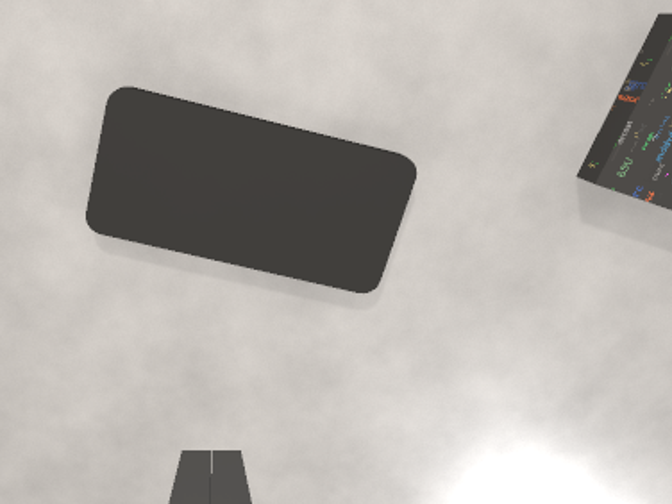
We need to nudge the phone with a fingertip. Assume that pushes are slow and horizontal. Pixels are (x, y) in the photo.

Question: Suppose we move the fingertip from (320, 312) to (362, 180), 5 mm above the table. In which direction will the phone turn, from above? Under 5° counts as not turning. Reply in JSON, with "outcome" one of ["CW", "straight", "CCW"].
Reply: {"outcome": "CCW"}
